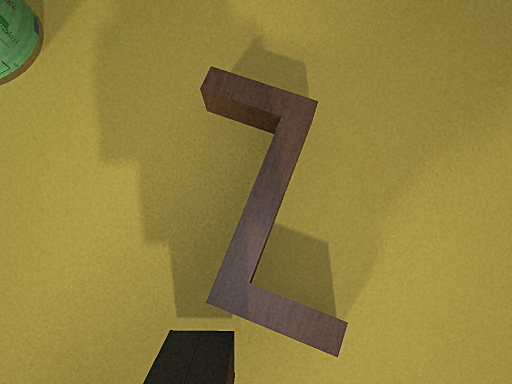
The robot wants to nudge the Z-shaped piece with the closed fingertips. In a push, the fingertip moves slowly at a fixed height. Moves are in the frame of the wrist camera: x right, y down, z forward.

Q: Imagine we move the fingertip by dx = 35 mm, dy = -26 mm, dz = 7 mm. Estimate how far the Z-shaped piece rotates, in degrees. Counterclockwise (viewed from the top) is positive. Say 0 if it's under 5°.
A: 17
